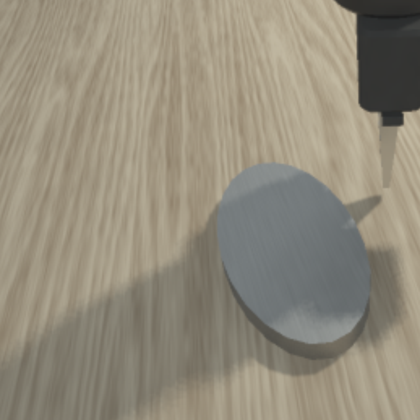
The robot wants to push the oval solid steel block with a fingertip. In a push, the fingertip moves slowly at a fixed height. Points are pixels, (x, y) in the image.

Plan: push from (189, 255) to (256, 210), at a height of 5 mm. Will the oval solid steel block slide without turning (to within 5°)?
No
